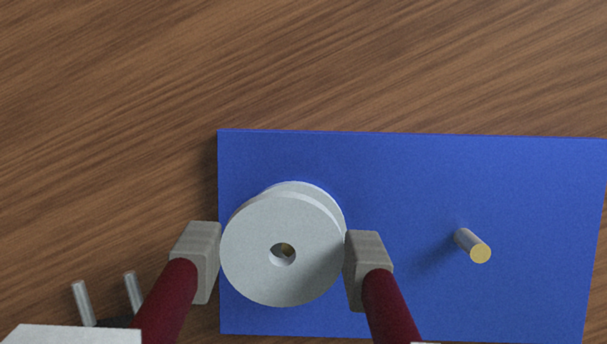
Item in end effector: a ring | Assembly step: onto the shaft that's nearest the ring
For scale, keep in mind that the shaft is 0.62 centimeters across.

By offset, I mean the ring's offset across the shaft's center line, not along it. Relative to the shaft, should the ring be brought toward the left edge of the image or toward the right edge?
It should be brought toward the right edge.
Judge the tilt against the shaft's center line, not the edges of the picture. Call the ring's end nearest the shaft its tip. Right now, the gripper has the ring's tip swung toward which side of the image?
Left
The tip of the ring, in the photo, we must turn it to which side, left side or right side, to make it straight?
right
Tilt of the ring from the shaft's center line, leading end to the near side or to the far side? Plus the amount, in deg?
Near side, 9°
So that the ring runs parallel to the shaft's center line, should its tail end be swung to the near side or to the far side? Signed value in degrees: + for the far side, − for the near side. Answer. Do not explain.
-9
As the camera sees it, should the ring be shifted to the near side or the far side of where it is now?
the far side
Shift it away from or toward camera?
Away
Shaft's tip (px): (291,248)
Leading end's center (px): (282,246)
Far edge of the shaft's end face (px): (290,257)
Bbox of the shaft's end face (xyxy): [281, 238, 301, 257]
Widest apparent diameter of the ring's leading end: 120 px
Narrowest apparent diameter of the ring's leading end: 106 px
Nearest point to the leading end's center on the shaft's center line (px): (290,252)
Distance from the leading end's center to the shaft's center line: 3.1 mm
